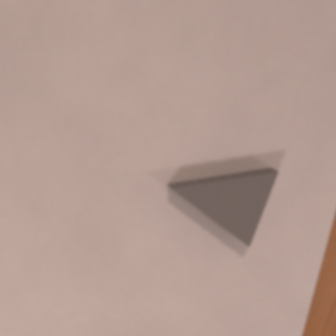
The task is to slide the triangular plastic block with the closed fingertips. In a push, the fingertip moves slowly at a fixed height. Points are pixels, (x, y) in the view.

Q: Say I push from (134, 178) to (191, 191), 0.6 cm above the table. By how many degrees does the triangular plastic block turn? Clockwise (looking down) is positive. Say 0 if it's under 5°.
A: 0
